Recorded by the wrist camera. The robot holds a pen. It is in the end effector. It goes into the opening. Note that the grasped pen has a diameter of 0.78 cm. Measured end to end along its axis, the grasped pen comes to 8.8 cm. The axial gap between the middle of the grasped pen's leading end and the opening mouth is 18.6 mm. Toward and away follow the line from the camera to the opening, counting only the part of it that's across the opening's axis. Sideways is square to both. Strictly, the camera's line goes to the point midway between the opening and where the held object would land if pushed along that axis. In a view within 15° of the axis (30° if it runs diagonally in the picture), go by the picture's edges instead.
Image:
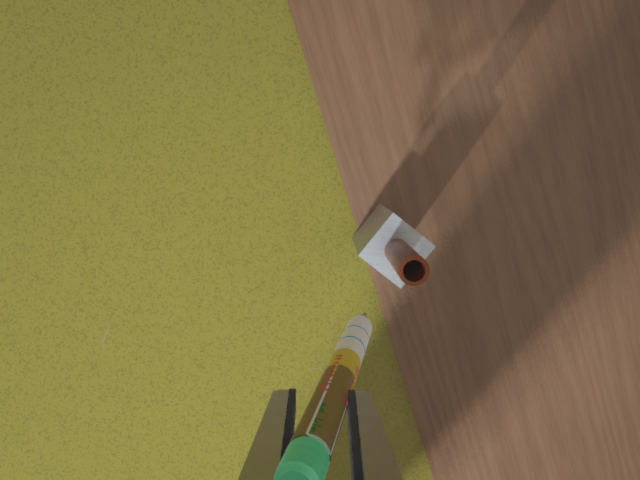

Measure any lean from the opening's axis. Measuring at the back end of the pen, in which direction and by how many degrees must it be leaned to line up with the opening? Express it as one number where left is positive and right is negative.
-10°
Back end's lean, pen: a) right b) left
b
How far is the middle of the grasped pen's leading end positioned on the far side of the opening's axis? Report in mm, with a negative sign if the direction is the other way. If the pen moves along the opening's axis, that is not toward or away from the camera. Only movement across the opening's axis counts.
+0.1
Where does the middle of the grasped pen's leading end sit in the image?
[365, 314]
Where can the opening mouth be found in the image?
[414, 271]
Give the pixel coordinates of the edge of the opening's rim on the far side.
[419, 280]
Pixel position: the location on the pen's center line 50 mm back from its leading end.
[338, 379]
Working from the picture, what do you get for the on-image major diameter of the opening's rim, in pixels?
23 px
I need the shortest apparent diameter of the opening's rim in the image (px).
22 px
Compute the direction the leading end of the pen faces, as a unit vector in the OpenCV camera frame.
[0.21, -0.14, 0.97]
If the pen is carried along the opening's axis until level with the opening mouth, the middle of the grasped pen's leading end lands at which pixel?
[360, 298]
